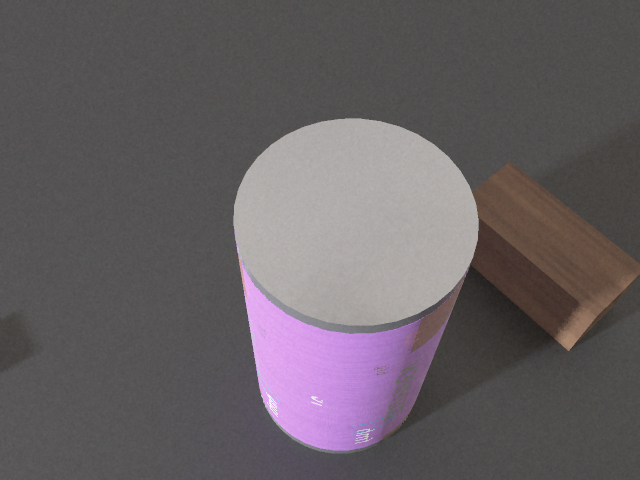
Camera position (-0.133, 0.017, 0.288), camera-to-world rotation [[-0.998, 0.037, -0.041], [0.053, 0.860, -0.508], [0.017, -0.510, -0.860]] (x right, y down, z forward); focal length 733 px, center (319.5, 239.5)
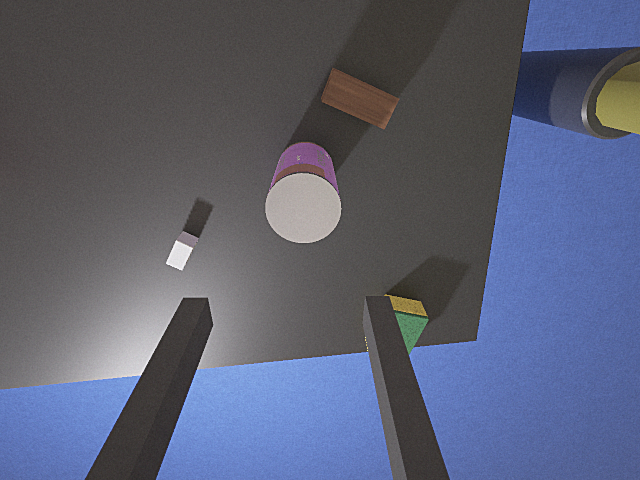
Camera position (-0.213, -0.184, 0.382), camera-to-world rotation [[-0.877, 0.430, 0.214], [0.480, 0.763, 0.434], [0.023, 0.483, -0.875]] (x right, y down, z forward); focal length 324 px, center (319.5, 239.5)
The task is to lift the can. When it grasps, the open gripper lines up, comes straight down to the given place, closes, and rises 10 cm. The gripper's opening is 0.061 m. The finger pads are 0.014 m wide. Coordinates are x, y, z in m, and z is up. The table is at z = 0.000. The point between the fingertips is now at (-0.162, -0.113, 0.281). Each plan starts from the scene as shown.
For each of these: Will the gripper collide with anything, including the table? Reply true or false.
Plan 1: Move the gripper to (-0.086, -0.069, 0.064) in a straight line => true
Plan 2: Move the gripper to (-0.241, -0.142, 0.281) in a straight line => false
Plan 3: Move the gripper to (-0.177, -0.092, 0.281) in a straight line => false
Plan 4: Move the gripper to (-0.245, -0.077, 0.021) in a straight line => true
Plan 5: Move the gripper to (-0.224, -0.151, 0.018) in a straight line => true
